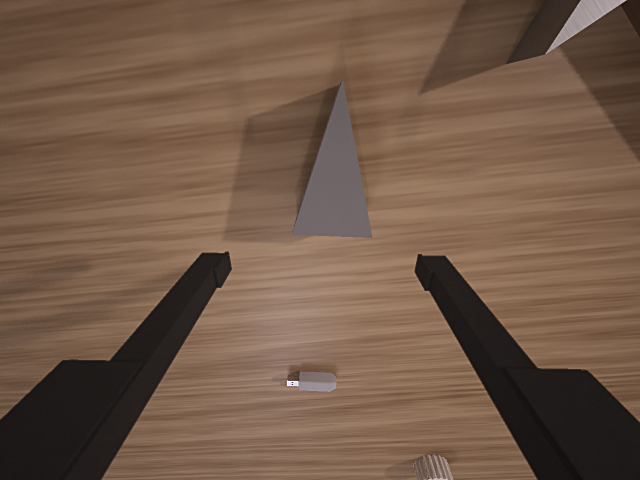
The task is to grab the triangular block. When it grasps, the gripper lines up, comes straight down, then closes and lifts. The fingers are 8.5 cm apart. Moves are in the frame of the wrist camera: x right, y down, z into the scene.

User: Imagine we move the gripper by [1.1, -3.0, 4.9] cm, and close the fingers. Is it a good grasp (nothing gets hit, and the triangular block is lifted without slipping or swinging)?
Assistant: Yes.

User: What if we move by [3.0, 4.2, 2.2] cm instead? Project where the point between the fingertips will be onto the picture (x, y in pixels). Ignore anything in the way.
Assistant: [377, 335]

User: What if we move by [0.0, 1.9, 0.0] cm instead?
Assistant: [322, 302]
